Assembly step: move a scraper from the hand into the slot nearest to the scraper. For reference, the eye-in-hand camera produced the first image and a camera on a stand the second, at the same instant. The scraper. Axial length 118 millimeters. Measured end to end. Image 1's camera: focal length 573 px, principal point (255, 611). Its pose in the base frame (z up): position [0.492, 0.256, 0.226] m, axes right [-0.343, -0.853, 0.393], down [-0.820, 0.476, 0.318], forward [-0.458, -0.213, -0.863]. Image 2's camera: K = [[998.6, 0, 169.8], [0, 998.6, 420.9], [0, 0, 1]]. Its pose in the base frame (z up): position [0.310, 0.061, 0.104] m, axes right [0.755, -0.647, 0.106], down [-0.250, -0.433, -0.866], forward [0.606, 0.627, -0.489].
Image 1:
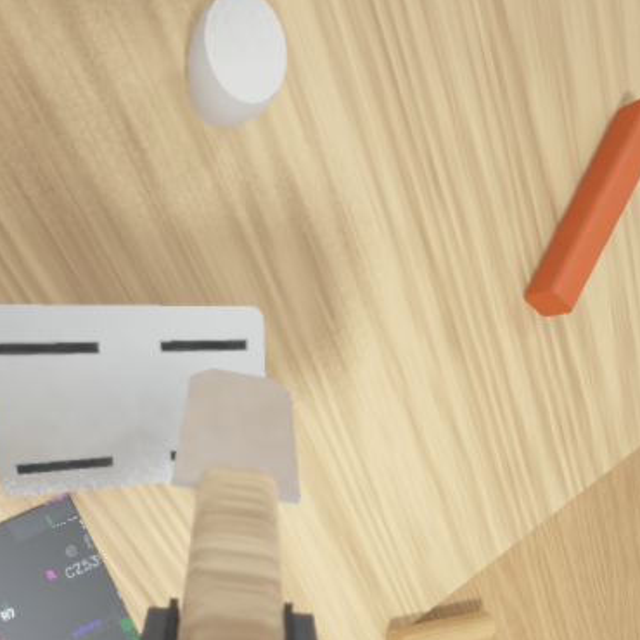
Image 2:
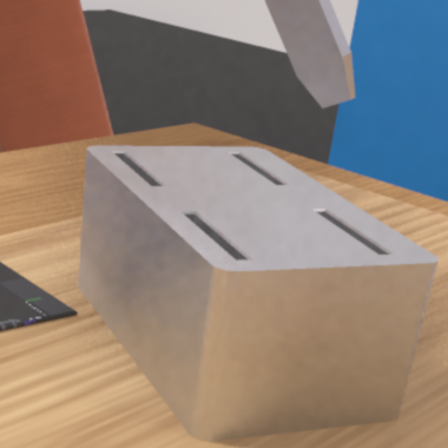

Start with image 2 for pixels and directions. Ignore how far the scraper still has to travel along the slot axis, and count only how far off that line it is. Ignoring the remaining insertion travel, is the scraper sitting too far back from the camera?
No.
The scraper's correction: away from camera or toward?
Away from the camera.
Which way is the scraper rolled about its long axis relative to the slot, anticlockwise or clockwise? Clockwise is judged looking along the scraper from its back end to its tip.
Clockwise
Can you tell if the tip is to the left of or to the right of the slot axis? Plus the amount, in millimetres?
Left, 7.6 mm
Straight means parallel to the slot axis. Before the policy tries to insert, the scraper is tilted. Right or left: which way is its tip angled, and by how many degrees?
Right, 34 degrees
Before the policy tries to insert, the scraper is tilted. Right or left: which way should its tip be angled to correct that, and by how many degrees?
Left, 34 degrees
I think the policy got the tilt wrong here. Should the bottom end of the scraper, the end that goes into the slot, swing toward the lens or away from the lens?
away
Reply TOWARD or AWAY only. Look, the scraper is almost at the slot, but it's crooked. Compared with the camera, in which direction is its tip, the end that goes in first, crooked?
TOWARD
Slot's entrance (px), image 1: (205, 345)
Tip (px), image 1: (241, 374)
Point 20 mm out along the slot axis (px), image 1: (227, 339)
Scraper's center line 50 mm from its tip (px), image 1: (237, 473)
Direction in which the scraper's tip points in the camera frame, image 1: [0.00, -0.72, 0.69]
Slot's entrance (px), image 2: (350, 230)
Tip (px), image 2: (338, 103)
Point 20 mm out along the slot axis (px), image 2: (369, 138)
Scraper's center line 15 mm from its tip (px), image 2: (308, 31)
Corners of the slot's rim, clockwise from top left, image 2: (314, 209), (325, 209), (391, 253), (379, 253)
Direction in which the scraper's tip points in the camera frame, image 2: [0.44, 0.86, 0.26]
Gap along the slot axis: 27.3 mm
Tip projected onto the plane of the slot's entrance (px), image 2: (314, 232)
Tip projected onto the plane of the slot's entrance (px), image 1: (209, 378)
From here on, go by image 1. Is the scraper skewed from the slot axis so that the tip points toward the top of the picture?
Yes
